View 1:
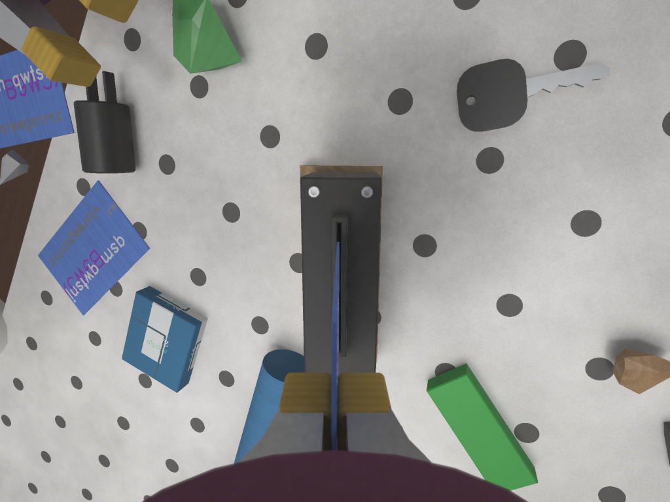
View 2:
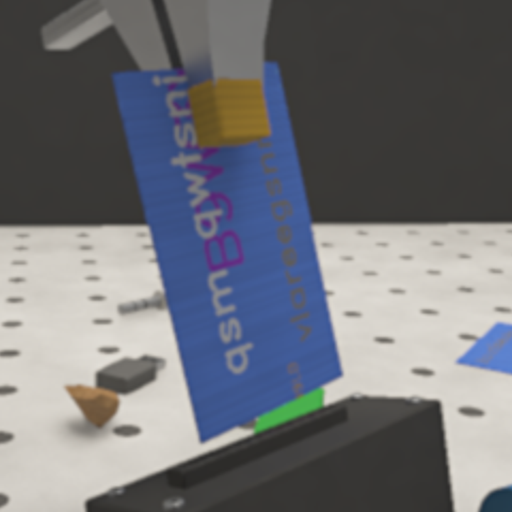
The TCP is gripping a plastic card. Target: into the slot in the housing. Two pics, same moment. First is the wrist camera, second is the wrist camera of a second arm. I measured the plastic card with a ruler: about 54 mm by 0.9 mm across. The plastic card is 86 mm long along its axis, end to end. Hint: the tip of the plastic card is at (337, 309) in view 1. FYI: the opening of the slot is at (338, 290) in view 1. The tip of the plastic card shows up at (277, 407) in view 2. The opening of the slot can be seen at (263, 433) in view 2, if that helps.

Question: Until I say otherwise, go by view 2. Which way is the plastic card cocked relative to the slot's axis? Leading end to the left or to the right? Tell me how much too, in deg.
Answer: 4 deg right
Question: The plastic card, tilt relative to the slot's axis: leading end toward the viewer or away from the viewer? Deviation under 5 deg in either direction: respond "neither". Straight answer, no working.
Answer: neither
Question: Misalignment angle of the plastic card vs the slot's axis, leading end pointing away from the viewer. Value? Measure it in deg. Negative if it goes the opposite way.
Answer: 1
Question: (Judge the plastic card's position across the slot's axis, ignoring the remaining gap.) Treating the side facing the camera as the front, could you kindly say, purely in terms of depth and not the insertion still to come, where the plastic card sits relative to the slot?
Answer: Behind it
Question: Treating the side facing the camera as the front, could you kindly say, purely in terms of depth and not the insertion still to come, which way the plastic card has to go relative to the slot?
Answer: Toward the front
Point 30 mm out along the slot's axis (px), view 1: (334, 321)
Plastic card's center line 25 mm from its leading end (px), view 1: (337, 334)
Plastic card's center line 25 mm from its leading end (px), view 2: (256, 312)
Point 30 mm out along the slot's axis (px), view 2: (246, 315)
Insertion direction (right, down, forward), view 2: [0.15, 0.98, 0.11]
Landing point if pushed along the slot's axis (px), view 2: (280, 426)
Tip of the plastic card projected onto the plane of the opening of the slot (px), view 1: (338, 304)
